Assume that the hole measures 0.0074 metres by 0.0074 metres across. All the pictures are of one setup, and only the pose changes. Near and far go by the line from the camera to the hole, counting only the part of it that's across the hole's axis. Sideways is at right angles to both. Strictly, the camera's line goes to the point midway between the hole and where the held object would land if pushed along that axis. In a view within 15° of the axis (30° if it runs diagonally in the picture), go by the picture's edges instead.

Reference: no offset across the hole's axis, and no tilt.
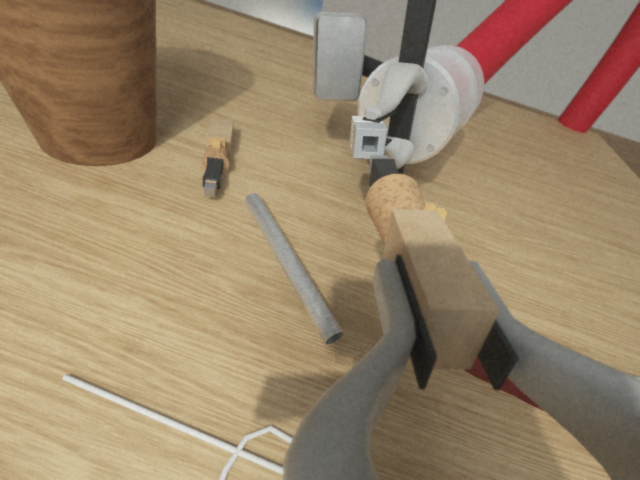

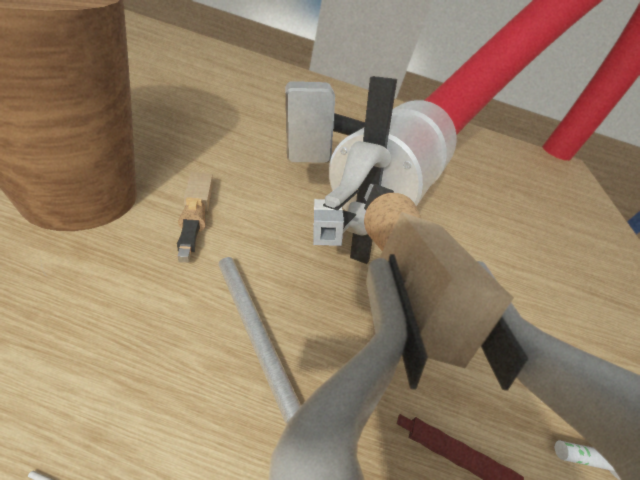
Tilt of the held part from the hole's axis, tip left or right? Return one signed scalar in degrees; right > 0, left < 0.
-3

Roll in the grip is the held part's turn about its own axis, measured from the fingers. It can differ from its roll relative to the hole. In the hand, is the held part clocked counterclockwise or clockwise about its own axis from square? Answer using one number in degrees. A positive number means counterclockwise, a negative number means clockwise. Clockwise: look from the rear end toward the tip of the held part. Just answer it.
-18

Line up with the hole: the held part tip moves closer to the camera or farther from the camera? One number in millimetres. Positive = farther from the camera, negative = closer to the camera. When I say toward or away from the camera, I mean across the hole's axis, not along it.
22

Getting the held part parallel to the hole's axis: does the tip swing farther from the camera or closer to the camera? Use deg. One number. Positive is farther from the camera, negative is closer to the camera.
-11

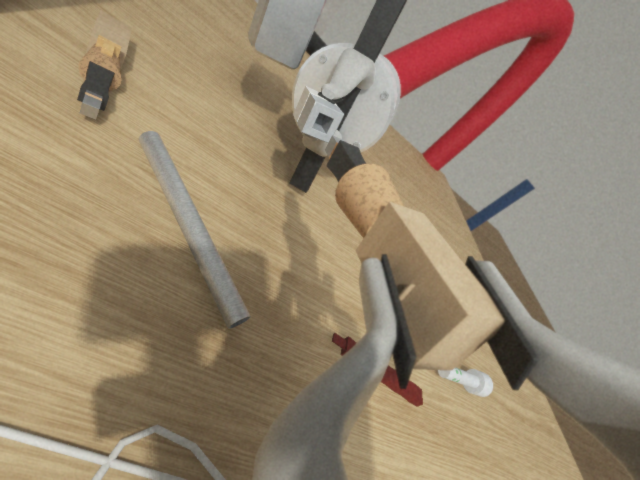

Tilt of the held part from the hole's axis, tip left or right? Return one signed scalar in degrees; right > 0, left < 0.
0

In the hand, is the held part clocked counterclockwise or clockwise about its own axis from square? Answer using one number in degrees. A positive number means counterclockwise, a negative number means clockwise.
-25

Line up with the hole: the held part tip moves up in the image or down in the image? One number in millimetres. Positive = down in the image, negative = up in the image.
0

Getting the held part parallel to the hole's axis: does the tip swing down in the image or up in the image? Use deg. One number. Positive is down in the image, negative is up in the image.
0

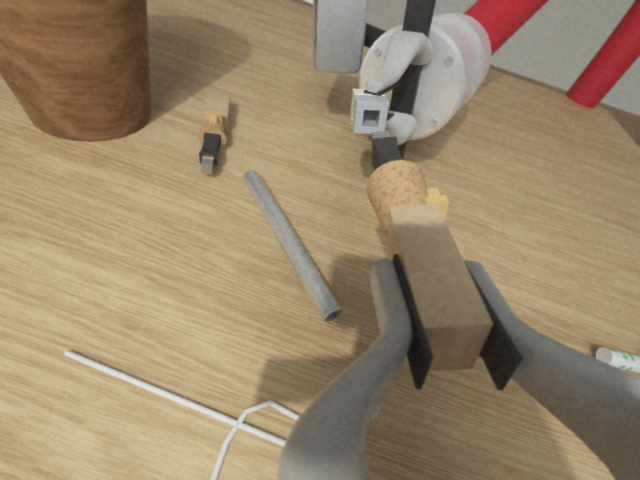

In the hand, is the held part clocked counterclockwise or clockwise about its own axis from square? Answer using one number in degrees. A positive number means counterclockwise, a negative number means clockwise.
8

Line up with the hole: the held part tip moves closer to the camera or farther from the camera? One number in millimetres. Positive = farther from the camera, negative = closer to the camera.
0

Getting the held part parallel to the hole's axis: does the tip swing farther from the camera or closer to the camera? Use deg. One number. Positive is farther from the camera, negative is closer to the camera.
4

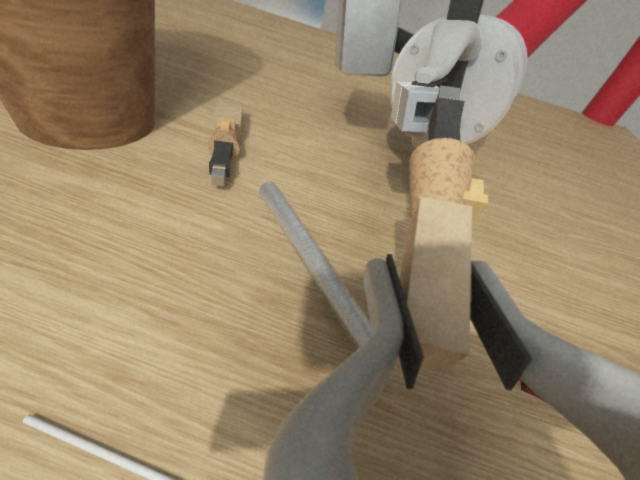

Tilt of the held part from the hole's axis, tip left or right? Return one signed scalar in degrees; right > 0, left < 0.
15

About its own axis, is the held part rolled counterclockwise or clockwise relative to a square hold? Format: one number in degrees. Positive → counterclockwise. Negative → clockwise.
3

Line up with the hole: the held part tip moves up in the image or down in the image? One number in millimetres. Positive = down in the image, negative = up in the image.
7

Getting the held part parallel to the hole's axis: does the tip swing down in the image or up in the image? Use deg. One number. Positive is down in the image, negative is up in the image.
23

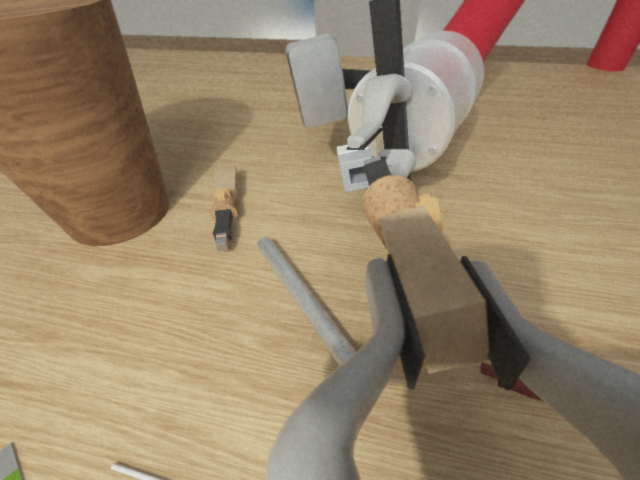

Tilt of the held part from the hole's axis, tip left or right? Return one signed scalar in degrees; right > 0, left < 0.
-1

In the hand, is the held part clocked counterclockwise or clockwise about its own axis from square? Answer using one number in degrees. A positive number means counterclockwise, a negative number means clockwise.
21

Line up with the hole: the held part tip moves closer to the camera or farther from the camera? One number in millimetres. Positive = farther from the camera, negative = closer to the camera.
6

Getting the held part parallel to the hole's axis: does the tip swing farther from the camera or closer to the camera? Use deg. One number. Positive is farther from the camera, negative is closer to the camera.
0

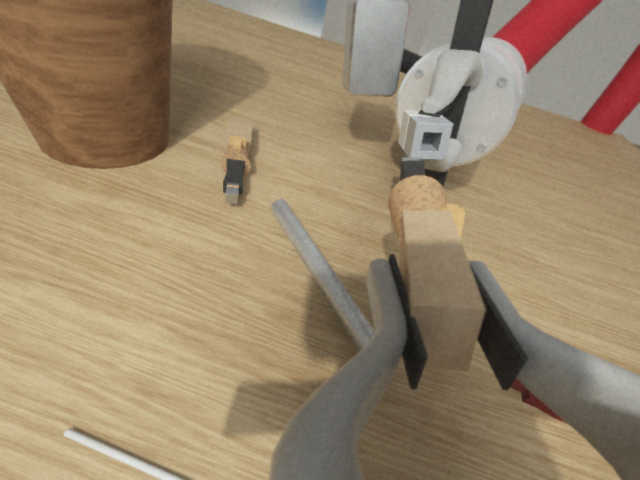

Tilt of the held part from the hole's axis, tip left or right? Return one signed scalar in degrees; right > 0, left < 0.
10

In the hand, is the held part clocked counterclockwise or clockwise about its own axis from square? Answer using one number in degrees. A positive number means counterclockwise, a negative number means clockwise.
7

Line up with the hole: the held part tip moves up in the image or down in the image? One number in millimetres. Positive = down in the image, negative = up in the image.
-9

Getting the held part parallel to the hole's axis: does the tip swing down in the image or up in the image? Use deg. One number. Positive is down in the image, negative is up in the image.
0

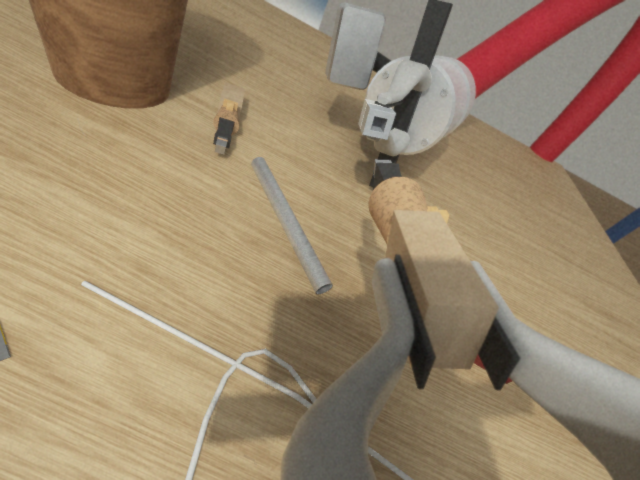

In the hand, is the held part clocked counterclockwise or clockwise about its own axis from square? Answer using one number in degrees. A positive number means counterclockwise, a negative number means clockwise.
0

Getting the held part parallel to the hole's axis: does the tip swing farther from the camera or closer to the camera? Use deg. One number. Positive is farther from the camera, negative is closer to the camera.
-3
